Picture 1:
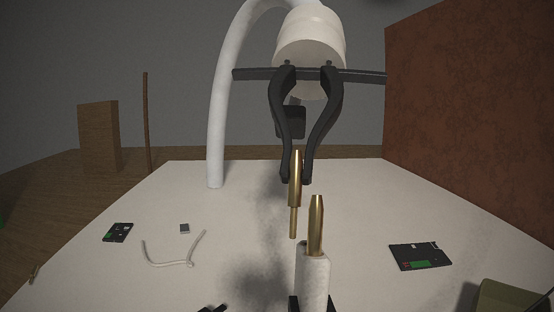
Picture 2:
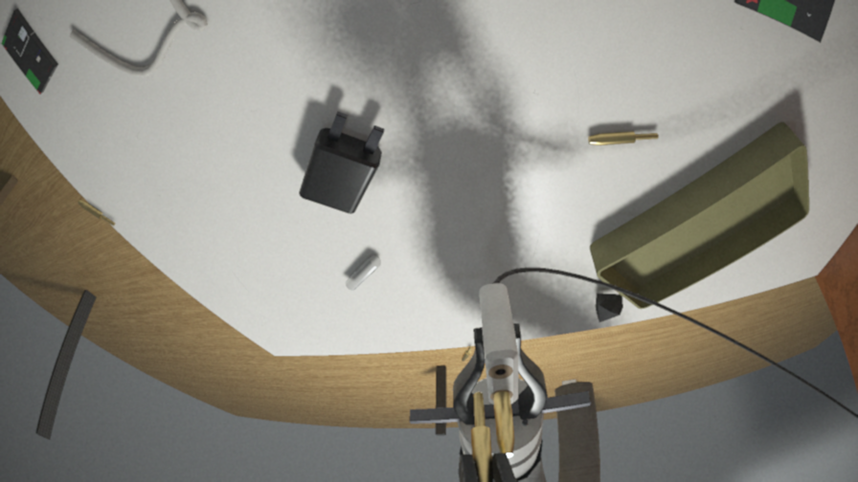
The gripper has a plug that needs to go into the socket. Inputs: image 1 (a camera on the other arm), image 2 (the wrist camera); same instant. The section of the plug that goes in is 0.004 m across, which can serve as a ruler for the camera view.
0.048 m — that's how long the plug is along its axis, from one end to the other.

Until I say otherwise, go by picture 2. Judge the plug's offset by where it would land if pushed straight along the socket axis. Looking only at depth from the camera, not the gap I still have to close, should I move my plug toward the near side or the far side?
Toward the near side.
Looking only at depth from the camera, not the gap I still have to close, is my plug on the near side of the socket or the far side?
It's on the far side.
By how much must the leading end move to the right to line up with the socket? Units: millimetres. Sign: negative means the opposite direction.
10
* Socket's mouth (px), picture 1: (308, 244)
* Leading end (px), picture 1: (292, 238)
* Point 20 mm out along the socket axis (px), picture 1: (309, 210)
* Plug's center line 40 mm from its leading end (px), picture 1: (296, 165)
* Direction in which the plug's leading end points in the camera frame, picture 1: [-0.05, 0.99, -0.11]
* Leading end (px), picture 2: (478, 393)
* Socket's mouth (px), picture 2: (500, 371)
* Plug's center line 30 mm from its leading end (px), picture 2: (481, 457)
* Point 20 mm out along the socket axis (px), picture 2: (504, 412)
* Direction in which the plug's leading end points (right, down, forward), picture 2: [0.04, -0.54, 0.84]
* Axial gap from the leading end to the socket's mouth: 5 mm
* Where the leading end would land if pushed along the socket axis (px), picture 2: (477, 383)
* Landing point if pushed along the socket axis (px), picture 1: (292, 247)
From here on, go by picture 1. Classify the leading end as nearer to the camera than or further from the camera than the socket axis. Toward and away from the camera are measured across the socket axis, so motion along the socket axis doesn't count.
Nearer
